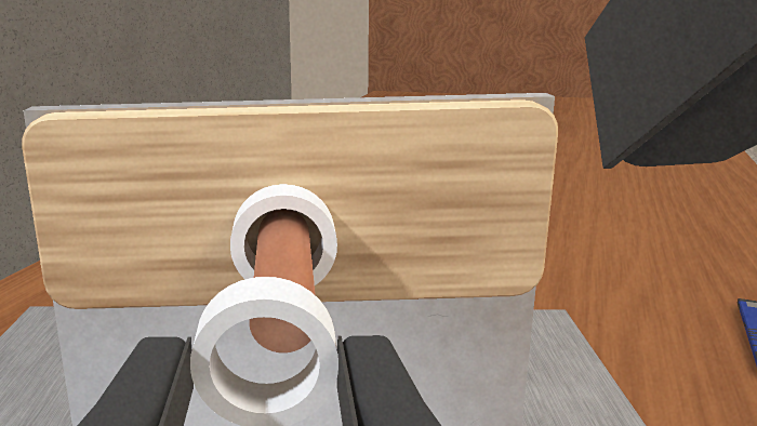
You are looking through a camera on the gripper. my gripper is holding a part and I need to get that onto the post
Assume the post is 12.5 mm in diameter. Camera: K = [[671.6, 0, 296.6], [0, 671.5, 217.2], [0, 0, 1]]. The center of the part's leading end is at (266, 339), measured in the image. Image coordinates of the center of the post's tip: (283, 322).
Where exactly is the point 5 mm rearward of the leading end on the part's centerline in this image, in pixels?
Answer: (265, 353)
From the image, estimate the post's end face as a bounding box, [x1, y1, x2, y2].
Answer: [249, 291, 317, 352]
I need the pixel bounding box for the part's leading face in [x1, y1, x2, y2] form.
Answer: [197, 276, 334, 398]
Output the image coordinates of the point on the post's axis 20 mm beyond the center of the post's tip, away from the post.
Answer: (283, 384)
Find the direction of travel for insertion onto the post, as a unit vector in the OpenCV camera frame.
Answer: [-0.02, -0.32, 0.95]
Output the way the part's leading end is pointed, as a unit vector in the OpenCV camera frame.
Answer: [-0.02, -0.32, 0.95]
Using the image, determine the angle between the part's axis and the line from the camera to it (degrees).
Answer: 29
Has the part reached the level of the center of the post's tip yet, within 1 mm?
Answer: Yes
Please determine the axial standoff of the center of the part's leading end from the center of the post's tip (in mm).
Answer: 0.2
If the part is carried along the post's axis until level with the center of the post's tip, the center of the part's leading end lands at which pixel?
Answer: (266, 338)
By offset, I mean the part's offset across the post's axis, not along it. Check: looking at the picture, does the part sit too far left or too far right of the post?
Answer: Too far left
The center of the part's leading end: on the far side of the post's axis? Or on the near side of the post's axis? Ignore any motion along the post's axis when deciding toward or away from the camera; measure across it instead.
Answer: Far side
